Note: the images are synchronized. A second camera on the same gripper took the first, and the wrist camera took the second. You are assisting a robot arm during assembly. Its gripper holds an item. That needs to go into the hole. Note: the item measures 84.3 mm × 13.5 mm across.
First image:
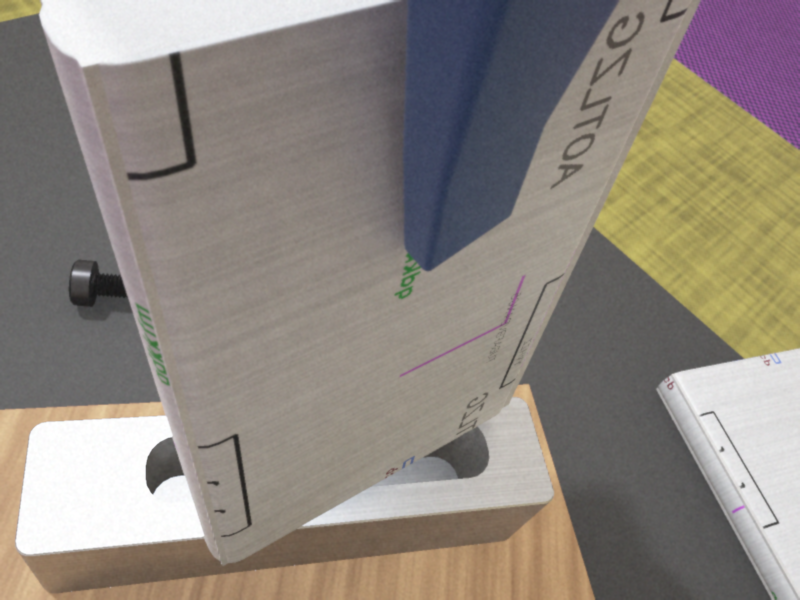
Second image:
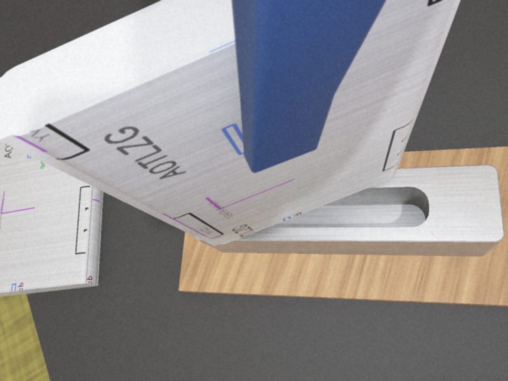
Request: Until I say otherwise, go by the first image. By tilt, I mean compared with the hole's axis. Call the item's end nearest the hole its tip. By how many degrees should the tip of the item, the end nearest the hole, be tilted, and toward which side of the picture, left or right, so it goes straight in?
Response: 7° to the left
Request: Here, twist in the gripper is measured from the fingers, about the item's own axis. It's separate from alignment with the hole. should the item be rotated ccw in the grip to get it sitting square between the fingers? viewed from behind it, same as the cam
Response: yes
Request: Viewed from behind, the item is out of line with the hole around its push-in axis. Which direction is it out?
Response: Counterclockwise
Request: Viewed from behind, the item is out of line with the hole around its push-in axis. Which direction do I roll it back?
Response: Clockwise
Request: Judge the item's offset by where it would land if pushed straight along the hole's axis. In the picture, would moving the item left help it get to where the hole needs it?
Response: Yes
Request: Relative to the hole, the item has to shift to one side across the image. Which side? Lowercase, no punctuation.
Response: left
